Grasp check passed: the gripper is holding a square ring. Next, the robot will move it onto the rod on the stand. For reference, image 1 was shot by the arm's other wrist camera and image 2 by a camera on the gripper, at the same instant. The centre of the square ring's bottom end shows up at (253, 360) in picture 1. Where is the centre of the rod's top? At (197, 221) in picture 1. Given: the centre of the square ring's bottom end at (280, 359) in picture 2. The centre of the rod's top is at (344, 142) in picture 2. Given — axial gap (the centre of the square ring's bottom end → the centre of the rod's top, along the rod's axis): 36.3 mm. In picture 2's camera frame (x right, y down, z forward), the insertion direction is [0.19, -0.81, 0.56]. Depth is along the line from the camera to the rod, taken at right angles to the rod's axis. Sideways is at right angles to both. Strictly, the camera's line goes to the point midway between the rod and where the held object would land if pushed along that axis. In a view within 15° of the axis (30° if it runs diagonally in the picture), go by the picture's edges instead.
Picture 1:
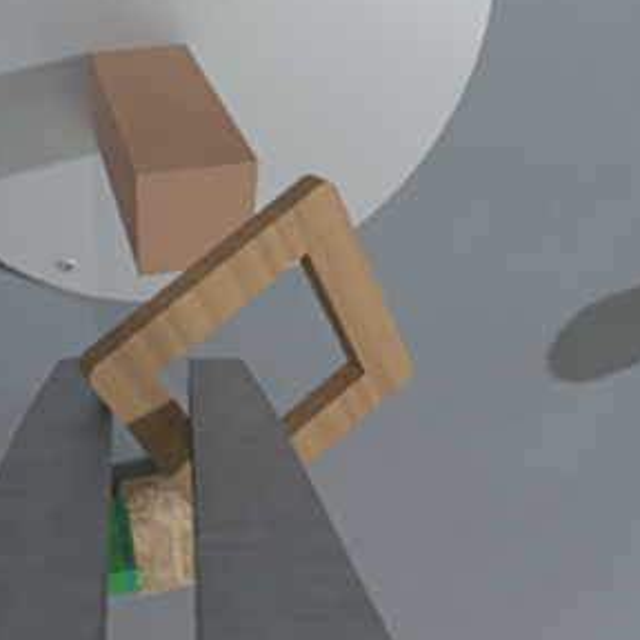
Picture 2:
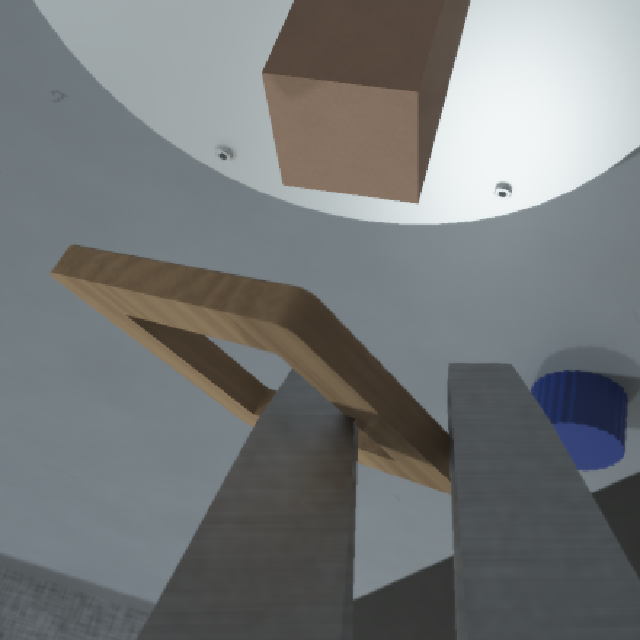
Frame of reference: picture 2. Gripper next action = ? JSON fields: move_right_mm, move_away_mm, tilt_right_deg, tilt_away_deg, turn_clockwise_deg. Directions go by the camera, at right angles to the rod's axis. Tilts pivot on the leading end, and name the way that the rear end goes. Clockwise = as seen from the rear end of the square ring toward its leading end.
{"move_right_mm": -1.0, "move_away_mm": 0.0, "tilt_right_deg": 11, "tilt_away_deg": -15, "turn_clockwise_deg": 25}
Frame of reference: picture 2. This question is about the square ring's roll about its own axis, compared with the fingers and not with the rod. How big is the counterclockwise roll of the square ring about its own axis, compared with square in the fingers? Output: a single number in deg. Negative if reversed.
30
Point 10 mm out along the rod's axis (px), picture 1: (211, 253)
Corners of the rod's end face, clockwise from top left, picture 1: (136, 175), (258, 161), (250, 261), (139, 276)
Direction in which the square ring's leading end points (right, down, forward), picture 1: [-0.44, -0.40, 0.80]
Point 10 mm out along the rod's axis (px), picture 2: (327, 193)
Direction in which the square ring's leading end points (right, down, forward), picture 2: [0.43, -0.84, 0.34]
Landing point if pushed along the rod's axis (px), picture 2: (351, 145)
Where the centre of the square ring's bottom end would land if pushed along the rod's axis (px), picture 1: (191, 220)
